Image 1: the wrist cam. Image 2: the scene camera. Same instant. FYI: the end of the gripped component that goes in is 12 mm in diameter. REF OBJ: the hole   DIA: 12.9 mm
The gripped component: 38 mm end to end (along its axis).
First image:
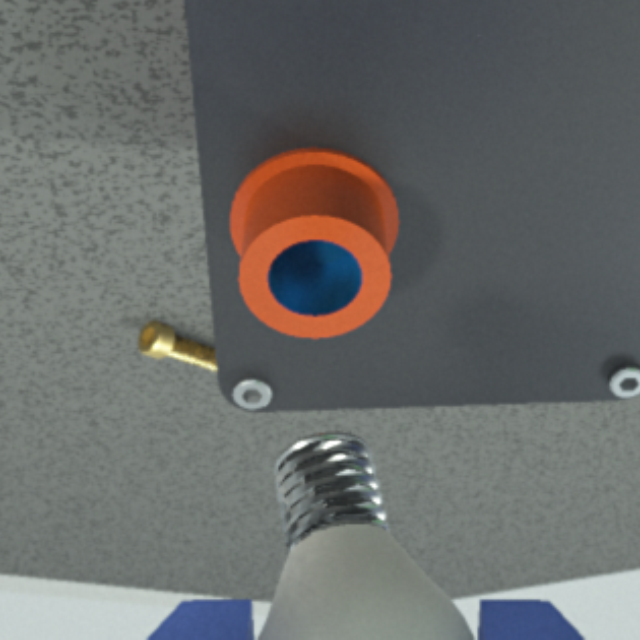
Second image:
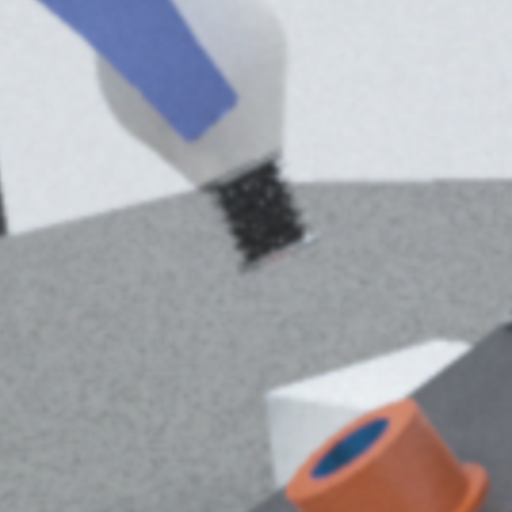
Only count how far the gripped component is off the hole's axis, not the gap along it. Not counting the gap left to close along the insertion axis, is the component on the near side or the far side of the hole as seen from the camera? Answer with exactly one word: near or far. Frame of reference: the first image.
far

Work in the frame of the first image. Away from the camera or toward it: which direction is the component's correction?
Toward the camera.

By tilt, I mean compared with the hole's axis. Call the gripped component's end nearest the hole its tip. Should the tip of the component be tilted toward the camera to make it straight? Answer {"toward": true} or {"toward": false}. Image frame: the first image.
{"toward": false}

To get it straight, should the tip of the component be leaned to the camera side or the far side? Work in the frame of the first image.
Lean it 13° to the far side.

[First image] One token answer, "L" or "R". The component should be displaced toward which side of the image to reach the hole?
L

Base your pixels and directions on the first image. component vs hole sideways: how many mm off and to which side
0.6 mm, right

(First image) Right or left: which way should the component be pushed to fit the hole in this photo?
It should be pushed to the left.

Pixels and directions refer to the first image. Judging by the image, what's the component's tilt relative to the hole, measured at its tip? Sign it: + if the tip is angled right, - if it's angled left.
-9°

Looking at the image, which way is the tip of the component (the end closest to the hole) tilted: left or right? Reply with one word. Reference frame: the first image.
left
